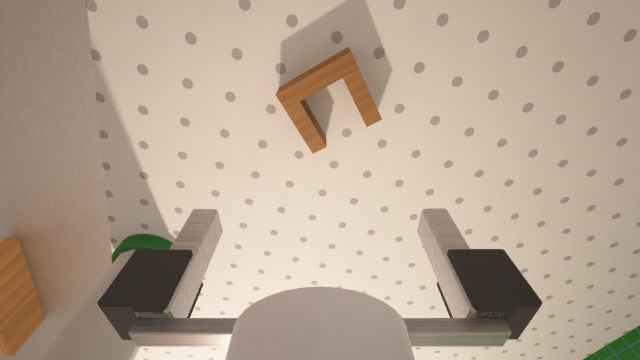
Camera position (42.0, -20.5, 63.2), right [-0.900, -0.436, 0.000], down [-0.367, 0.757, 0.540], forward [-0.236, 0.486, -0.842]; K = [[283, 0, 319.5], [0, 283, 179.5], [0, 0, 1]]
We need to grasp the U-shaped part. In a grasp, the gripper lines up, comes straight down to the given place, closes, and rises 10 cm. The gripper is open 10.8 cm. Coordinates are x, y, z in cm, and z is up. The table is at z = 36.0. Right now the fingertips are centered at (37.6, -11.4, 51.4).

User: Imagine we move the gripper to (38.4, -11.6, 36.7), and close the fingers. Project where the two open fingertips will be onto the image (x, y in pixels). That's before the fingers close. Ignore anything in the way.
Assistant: (257, 116) and (368, 116)

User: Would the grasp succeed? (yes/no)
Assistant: no

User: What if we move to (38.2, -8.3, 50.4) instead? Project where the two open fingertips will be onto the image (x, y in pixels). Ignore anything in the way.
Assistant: (203, 239) and (375, 239)

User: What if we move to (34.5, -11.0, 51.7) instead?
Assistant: (271, 245) and (460, 245)

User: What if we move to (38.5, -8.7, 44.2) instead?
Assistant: (227, 179) and (362, 179)

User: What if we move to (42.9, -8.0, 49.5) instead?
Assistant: (130, 208) and (305, 208)
